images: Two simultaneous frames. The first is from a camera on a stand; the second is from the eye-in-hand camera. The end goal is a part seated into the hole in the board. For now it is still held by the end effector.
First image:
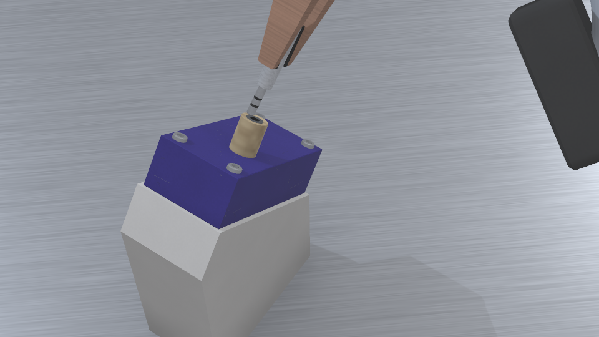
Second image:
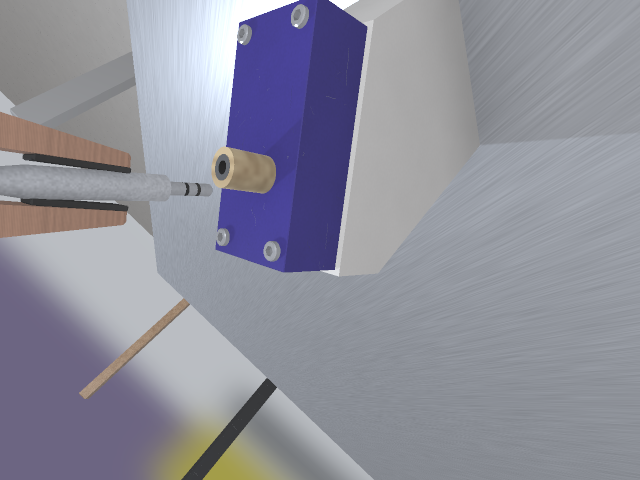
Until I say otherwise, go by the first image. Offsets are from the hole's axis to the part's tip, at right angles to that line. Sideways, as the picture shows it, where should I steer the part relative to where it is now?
Further right
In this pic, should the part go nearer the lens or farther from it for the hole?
Farther
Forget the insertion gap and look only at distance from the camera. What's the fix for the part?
Move it away from the camera.
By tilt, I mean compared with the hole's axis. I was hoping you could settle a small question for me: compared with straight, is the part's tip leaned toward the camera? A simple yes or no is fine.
No
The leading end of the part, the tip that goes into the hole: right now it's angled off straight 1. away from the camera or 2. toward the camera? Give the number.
1
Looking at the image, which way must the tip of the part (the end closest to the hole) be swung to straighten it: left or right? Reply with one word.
right
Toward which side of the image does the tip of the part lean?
Left
